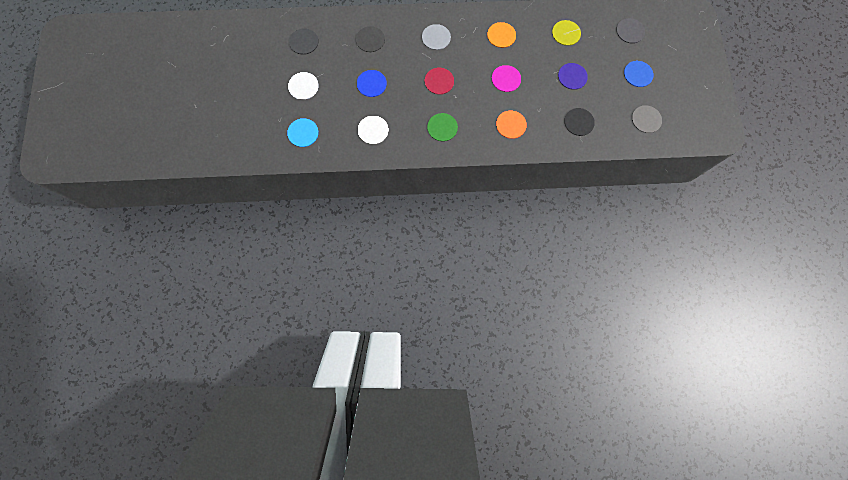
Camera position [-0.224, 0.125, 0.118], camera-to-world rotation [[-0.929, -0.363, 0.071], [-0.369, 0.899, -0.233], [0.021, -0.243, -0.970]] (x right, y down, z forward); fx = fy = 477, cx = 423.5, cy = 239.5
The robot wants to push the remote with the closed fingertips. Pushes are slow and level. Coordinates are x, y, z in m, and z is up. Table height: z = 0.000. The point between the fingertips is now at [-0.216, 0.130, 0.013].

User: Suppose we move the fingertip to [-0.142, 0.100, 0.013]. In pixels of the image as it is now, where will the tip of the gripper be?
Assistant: [131, 130]

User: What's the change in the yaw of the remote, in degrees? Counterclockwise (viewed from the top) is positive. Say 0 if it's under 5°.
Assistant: -13

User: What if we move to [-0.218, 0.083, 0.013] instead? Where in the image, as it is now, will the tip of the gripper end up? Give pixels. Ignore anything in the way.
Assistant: [454, 178]

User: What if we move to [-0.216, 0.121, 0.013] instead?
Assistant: [382, 330]
